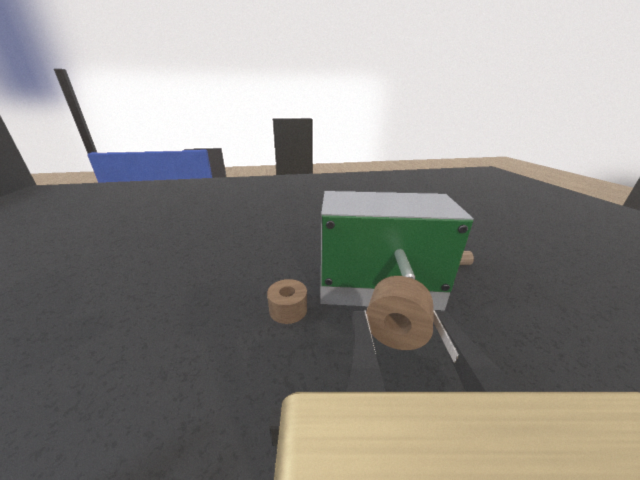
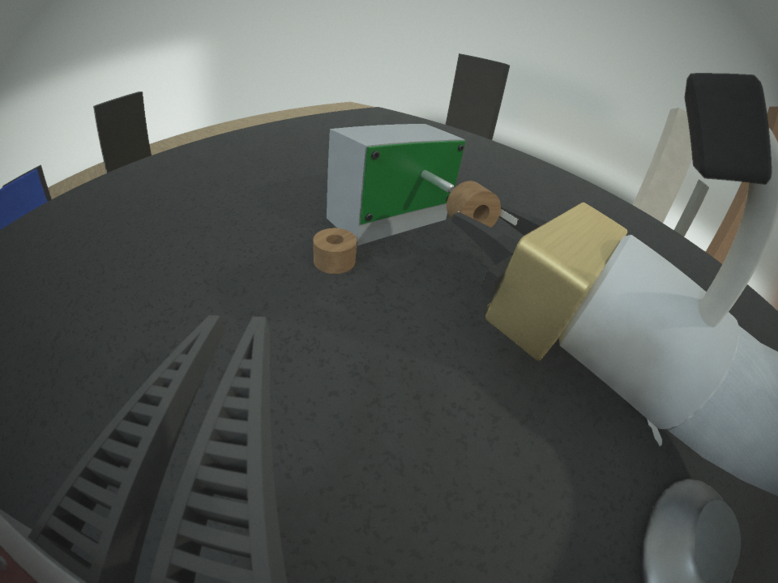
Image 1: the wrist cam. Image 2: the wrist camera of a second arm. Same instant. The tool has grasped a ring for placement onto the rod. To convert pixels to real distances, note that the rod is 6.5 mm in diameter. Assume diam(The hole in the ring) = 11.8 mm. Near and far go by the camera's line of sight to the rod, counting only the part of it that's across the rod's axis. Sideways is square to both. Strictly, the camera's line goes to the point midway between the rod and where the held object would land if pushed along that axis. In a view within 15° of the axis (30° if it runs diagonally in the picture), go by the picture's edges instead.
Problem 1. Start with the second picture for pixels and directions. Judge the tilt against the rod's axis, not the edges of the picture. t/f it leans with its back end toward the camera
true
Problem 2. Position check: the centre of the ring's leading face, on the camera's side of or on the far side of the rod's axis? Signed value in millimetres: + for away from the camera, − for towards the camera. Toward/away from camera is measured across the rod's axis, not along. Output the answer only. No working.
-9.1
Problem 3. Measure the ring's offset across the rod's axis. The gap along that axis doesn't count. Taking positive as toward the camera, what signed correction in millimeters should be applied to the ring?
-9.1 mm
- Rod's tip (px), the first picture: [409, 279]
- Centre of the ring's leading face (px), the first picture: [401, 300]
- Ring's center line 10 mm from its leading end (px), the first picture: [399, 313]
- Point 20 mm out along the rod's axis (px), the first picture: [419, 303]
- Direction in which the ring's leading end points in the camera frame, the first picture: [0.38, -0.37, 0.85]
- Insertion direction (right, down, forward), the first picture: [0.08, -0.47, 0.88]
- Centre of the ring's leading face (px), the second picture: [466, 201]
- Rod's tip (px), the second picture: [451, 189]
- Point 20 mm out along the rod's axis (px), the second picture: [473, 201]
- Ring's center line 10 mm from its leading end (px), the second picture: [474, 208]
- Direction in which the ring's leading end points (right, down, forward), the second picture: [-0.33, -0.60, 0.73]
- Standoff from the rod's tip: 20.9 mm
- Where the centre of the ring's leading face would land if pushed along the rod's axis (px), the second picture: [443, 188]
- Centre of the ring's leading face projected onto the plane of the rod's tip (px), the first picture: [393, 276]
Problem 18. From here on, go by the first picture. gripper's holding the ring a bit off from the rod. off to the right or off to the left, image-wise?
to the left
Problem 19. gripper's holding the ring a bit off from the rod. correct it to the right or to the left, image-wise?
to the right
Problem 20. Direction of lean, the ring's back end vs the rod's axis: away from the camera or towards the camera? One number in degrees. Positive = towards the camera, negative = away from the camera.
12
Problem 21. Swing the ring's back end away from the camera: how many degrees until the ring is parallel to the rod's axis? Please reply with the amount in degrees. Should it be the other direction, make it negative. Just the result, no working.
12
